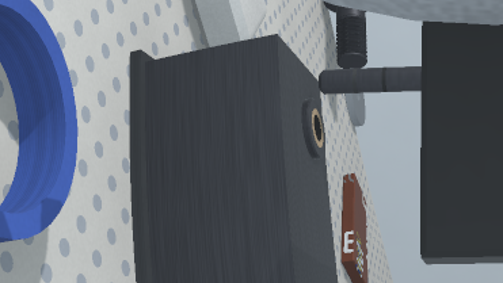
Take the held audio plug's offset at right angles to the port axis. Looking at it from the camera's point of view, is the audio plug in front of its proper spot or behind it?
behind
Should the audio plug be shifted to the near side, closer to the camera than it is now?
Yes
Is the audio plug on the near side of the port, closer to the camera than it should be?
No
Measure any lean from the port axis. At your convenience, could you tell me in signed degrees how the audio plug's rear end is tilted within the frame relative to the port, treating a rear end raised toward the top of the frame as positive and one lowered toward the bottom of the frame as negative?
-7°
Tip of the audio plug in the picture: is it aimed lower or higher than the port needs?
higher
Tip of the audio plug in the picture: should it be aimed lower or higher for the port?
lower
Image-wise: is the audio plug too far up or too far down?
Too far up
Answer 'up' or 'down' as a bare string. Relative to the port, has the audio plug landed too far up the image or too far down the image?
up
